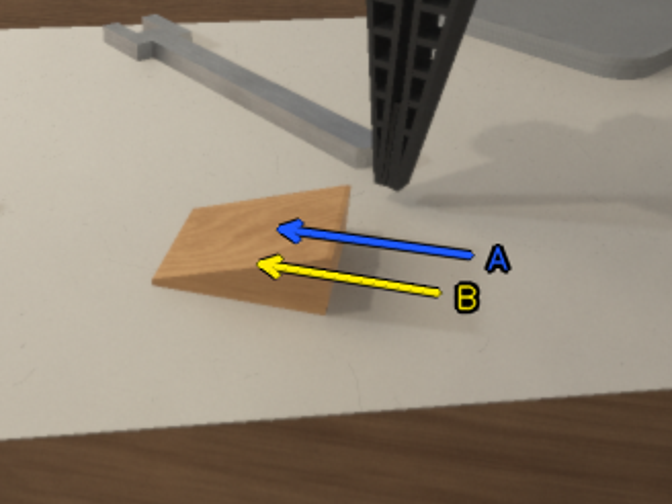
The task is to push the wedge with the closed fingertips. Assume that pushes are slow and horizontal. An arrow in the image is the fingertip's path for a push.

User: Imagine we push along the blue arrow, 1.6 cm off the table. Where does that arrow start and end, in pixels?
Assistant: From [469, 255] to [281, 229]

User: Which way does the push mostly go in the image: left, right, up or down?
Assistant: left

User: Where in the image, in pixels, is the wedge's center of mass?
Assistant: [275, 246]

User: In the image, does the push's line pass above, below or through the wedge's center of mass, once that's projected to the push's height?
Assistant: Through it

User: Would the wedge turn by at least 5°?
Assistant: No
